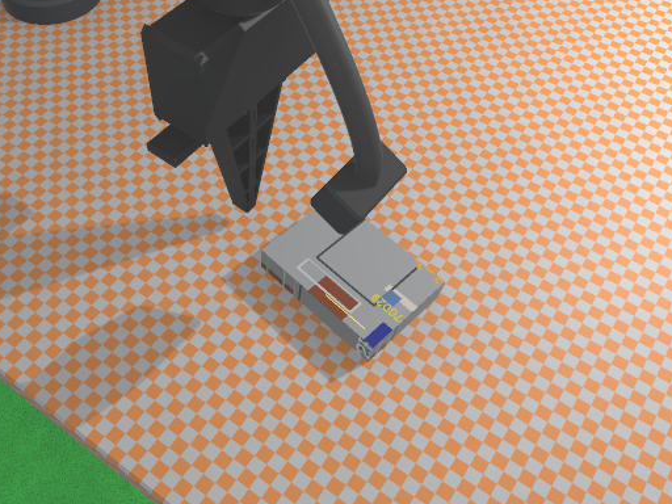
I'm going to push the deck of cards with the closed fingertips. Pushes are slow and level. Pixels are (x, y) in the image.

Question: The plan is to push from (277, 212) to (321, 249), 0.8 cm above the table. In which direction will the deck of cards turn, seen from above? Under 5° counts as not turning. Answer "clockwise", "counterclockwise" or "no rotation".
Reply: no rotation
